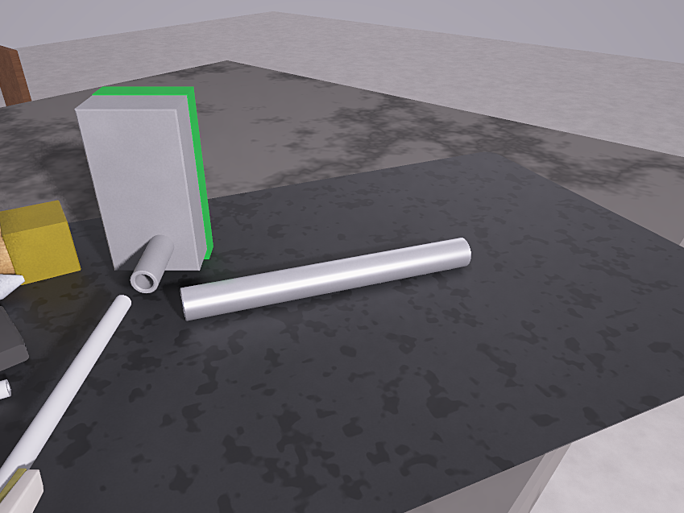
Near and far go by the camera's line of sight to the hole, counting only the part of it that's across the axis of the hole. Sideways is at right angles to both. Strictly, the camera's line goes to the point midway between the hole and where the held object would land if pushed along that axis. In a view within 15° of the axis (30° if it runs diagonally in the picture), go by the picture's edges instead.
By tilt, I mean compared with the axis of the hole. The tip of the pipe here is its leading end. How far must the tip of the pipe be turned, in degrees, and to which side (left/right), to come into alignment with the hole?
4 degrees, left
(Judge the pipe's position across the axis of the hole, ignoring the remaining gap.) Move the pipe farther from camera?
No
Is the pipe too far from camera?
Yes
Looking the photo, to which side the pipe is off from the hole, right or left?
Left
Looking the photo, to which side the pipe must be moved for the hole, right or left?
Right
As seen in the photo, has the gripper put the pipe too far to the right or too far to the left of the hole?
It has put it too far to the left.
